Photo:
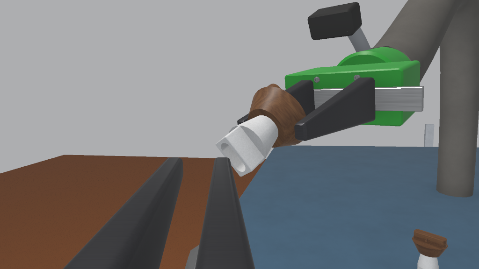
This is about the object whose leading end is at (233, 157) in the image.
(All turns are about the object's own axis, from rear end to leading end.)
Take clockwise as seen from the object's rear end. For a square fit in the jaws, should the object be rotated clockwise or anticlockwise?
anticlockwise
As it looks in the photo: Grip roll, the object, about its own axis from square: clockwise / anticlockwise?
anticlockwise
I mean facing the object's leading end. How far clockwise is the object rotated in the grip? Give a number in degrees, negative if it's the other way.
-30
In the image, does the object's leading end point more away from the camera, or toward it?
toward
